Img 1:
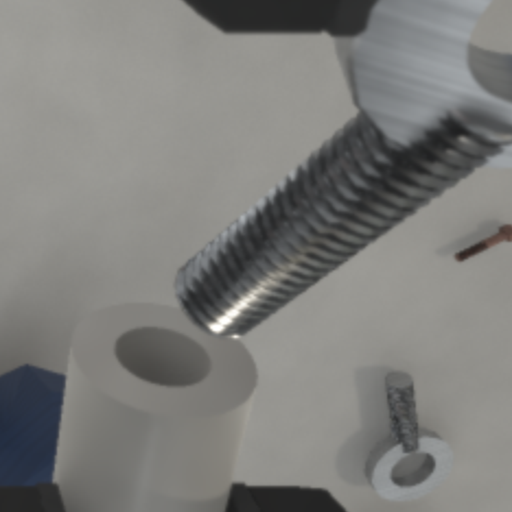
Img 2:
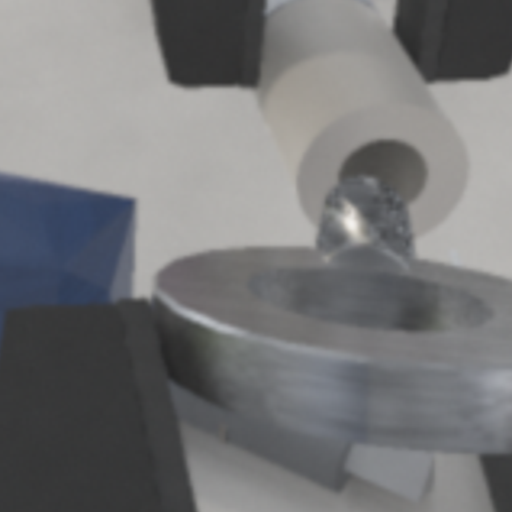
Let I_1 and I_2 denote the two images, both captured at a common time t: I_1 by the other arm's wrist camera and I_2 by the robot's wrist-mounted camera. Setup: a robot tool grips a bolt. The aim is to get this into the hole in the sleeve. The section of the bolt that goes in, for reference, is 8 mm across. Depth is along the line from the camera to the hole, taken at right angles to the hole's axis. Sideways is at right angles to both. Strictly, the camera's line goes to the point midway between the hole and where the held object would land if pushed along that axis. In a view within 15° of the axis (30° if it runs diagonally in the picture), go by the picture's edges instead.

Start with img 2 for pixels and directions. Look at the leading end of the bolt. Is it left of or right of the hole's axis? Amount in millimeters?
Left, 3 mm
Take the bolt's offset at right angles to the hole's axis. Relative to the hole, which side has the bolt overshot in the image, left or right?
Left
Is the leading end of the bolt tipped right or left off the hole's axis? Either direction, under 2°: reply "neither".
Right
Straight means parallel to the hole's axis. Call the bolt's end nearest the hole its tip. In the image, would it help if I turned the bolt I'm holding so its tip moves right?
No
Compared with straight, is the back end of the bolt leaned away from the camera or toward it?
Toward the camera
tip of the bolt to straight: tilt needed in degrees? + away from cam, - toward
-30.2°
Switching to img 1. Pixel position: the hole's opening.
[162, 355]
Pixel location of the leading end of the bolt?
[211, 301]
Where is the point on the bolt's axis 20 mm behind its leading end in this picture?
[369, 176]
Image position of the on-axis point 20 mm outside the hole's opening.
[198, 165]
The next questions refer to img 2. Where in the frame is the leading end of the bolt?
[364, 218]
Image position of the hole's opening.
[382, 177]
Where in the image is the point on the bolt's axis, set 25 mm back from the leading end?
[365, 282]
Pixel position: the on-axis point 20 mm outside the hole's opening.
[458, 318]
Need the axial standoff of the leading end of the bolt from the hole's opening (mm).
6 mm
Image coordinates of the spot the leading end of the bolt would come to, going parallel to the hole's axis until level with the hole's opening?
[345, 179]
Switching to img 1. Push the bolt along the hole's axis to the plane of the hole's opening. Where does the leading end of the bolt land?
[199, 354]
